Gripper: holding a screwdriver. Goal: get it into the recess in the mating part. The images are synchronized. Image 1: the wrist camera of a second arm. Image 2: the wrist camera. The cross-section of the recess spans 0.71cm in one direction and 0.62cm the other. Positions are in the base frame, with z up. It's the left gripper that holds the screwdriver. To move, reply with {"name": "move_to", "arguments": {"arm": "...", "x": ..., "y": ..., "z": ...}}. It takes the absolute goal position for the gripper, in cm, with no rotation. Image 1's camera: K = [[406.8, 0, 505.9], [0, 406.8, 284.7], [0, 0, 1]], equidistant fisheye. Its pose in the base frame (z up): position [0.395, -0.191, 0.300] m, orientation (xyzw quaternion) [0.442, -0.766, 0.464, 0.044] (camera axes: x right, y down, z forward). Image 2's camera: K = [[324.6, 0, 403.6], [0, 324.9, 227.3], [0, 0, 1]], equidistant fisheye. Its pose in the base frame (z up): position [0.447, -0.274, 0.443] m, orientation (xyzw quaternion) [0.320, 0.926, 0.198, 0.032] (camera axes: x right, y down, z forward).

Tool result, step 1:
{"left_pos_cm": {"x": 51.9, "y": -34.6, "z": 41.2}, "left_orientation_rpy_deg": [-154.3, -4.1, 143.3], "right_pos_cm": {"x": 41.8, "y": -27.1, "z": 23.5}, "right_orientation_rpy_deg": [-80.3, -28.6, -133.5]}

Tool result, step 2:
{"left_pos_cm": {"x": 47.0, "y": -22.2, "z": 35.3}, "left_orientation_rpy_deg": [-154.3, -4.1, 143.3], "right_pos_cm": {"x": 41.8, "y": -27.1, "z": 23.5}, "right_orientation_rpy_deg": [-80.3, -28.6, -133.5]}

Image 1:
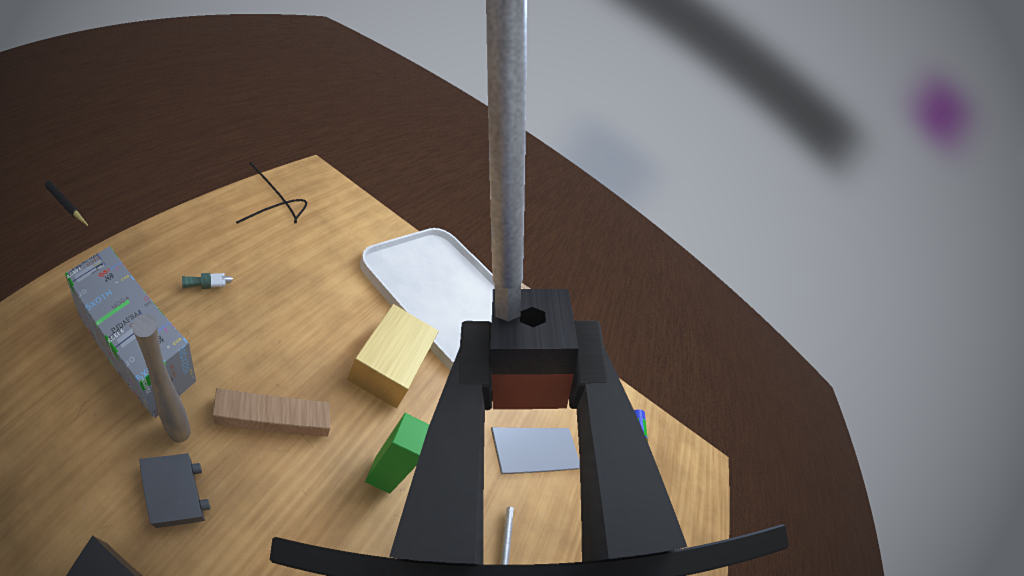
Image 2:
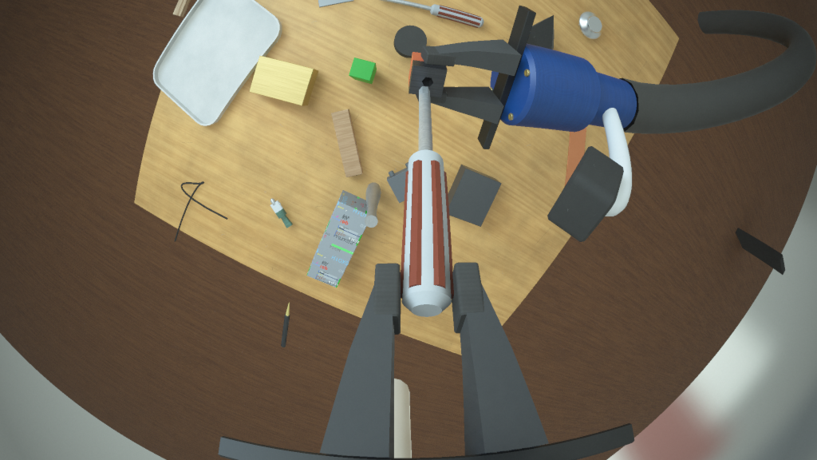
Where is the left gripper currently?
{"x": 47.0, "y": -22.2, "z": 35.3}
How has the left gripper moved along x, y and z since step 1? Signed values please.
{"x": -4.9, "y": 12.4, "z": -5.9}
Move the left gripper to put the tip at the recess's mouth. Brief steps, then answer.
Now at {"x": 47.0, "y": -22.2, "z": 35.3}
Move by {"x": -0.4, "y": -0.3, "z": 0.3}
x: 47.0 - 0.4 = 46.6
y: -22.2 - 0.3 = -22.5
z: 35.3 + 0.3 = 35.6
So: {"name": "move_to", "arguments": {"arm": "left", "x": 46.6, "y": -22.5, "z": 35.6}}
